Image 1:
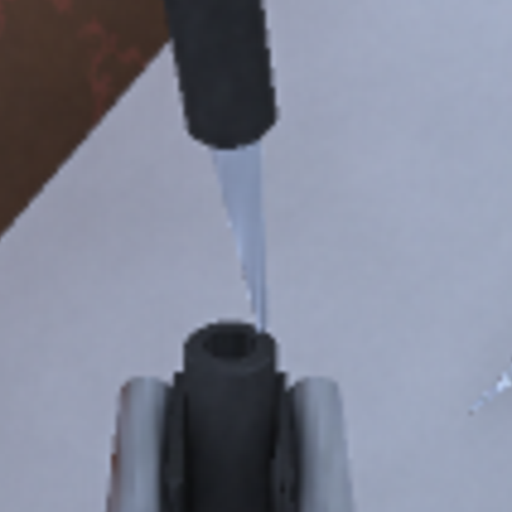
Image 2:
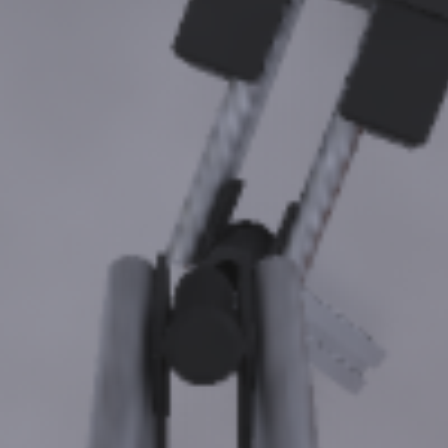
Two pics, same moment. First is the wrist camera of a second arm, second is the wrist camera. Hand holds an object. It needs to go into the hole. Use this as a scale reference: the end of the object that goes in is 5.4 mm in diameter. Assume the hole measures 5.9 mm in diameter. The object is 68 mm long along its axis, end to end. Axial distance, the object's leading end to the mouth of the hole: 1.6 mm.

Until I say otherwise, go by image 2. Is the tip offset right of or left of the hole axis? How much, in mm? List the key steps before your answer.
Tip at [204, 275], hole at [226, 276]
Gap along the axis ≈ 1.6 mm
Pushed straight in, it lands at [205, 274]
Its miss has a component of 21.3 px left
Scale that way ≈ 5.65 px/mm
Offset = 21.3 / 5.65 = 3.8 mm
Answer: Left, 3.8 mm
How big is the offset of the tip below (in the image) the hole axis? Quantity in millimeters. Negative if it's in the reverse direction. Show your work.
Tip at [204, 275], hole at [226, 276]
Gap along the axis ≈ 1.6 mm
Pushed straight in, it lands at [205, 274]
Its miss has a component of 1.9 px up in the image
Scale that way ≈ 5.65 px/mm
Offset = 1.9 / 5.65 = 0.3 mm
Answer: -0.3
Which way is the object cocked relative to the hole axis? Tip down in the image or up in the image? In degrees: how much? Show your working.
Tip at [204, 275]
50 mm back along its center line: [203, 321]
If it were straight, that would be at [138, 342]
The difference has a component of 22.4 px up in the image
At about 7.78 px/mm, that's 22.4 / 7.78 = 2.9 mm
Its back end leans asin(2.9 / 50) = 3° that way, so its tip points down in the image
Answer: Down, 3°
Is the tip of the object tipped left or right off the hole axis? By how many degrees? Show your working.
Tip at [204, 275]
50 mm back along its center line: [203, 321]
If it were straight, that would be at [138, 342]
The difference has a component of 64.5 px right
At about 7.79 px/mm, that's 64.5 / 7.79 = 8.3 mm
Its back end leans asin(8.3 / 50) = 10° that way, so its tip points left
Answer: Left, 10°
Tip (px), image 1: [263, 327]
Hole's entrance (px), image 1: [230, 344]
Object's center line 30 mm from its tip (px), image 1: [225, 82]
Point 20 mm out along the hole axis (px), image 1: [230, 179]
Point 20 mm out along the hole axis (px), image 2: [208, 298]
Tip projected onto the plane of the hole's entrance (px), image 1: [263, 339]
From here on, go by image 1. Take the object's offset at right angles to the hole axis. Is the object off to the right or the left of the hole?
It's off to the right.
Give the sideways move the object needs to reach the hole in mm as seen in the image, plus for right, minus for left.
-3.6 mm
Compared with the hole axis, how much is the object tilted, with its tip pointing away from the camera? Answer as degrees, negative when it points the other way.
7
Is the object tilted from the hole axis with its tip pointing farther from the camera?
Yes
